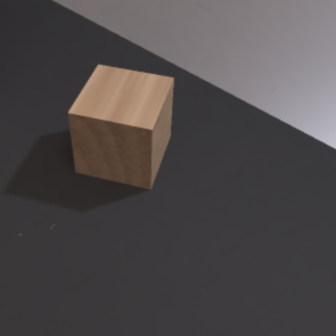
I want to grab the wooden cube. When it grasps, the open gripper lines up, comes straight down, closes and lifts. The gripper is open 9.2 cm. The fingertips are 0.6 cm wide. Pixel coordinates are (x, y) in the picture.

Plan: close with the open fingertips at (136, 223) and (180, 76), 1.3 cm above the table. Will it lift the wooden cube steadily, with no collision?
Yes
